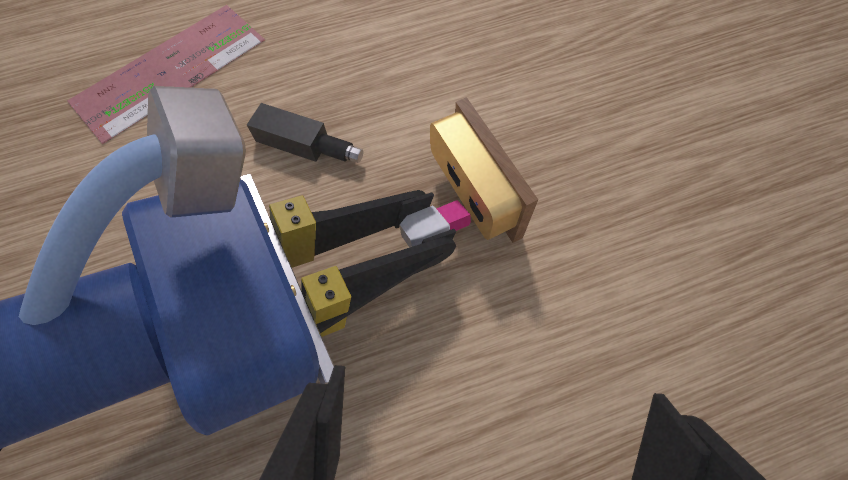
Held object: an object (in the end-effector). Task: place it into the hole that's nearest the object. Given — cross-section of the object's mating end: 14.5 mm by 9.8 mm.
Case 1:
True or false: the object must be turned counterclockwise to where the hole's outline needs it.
False

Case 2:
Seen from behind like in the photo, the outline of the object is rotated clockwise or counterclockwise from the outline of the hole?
counterclockwise

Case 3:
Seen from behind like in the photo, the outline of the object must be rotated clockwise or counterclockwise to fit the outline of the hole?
clockwise

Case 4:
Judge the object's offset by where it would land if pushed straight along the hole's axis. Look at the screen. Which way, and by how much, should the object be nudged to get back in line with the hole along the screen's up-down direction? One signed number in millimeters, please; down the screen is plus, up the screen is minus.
+1 mm

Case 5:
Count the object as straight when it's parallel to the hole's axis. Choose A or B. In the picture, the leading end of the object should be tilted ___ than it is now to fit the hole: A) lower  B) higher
B

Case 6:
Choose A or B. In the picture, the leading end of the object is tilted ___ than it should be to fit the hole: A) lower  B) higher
A

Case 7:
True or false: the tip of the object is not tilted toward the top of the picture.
True

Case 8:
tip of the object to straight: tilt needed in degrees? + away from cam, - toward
-5°

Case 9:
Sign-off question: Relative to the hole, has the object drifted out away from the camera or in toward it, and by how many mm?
Out away from the camera, 4 mm

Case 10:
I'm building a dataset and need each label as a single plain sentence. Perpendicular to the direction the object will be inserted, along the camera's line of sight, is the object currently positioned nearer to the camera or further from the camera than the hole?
It is positioned further from the camera.

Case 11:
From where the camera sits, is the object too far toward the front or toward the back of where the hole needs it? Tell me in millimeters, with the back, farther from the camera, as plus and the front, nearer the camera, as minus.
+4 mm
